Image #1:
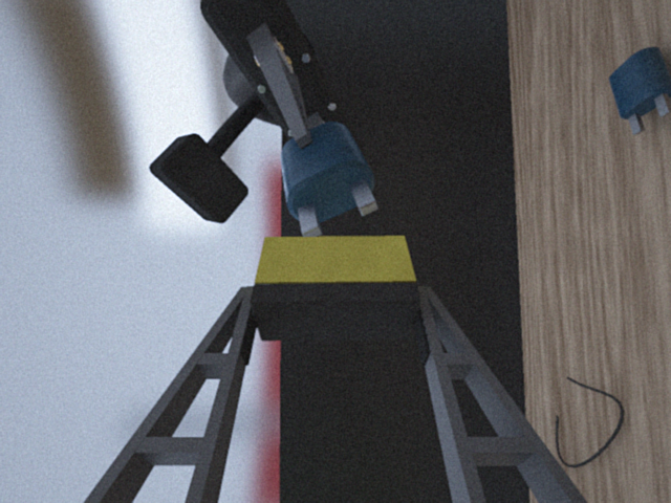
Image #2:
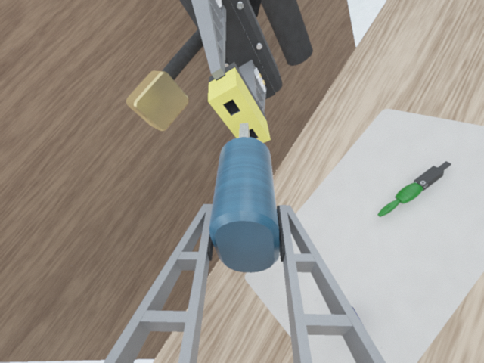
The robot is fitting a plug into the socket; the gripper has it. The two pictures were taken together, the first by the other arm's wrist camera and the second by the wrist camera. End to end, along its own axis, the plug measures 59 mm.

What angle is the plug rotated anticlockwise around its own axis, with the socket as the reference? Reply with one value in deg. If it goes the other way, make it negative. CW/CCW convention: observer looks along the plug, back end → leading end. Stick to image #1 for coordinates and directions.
-22
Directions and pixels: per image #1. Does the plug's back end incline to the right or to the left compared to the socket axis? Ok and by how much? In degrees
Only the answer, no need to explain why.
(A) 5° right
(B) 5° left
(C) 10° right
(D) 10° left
D
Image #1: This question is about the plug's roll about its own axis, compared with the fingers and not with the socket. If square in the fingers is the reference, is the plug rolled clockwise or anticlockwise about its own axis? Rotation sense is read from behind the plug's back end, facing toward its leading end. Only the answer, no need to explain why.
Anticlockwise
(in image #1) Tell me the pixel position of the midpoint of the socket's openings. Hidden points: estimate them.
(334, 256)
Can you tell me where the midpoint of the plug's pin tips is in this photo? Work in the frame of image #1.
(340, 222)
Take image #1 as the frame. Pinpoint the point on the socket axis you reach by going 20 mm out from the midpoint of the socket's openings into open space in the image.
(334, 218)
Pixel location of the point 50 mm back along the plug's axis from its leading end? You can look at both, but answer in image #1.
(318, 157)
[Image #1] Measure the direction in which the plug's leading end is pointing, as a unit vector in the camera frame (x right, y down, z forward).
[0.19, 0.67, -0.72]
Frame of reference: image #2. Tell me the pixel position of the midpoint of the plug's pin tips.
(247, 147)
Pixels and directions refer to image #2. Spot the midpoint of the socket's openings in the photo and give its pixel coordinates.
(242, 122)
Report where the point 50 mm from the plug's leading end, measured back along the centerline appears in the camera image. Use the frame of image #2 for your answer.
(246, 228)
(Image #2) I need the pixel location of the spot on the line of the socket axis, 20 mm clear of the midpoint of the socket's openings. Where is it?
(244, 147)
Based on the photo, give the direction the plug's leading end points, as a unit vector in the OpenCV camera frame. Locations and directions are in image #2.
[0.02, -0.69, 0.73]
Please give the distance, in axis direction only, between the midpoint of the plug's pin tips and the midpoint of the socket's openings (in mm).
18.2 mm
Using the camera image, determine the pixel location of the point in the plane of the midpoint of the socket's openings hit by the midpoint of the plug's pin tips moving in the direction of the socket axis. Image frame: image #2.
(244, 124)
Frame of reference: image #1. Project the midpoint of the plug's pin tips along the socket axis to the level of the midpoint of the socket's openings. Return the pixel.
(341, 258)
